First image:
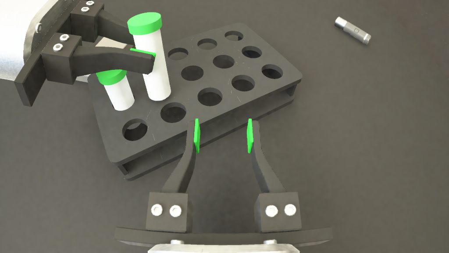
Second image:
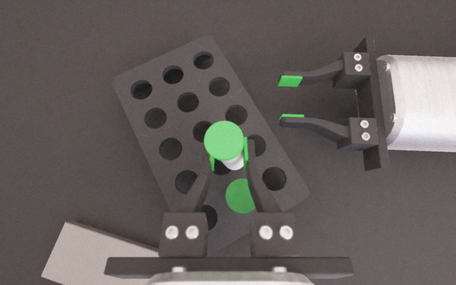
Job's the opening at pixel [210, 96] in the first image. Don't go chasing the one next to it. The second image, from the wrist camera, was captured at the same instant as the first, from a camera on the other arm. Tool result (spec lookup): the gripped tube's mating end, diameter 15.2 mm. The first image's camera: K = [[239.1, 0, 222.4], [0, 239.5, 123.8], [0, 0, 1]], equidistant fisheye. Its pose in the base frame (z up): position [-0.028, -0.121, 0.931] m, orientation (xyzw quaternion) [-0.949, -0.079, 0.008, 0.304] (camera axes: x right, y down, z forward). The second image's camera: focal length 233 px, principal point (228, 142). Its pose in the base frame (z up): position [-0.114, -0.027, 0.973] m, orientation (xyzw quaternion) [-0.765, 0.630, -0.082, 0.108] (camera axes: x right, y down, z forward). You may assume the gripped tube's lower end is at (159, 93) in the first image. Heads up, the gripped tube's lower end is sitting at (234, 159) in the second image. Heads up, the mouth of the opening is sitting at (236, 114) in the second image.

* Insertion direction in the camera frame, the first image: [-0.03, 0.58, 0.82]
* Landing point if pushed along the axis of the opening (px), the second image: (234, 159)
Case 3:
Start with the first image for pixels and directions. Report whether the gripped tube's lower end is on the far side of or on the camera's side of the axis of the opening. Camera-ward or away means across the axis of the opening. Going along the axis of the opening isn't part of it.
Far side
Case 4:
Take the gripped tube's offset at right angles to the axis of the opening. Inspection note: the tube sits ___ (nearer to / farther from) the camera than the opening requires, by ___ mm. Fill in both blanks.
Farther from, 6.7 mm
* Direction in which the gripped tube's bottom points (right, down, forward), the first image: [0.00, 0.66, 0.75]
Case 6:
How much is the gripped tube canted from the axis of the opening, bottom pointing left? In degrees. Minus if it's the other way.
-0.8
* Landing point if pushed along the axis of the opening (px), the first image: (160, 95)
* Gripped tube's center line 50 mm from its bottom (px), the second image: (224, 141)
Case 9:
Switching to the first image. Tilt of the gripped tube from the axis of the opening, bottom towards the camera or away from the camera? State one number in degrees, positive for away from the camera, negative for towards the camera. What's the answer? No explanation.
-6.6
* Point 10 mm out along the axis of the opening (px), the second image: (236, 109)
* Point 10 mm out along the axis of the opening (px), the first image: (209, 85)
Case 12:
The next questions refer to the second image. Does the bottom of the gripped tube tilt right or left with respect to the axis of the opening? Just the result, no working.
Right
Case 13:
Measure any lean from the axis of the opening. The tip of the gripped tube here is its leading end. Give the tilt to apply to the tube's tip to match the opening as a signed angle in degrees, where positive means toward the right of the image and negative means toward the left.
-6.2°
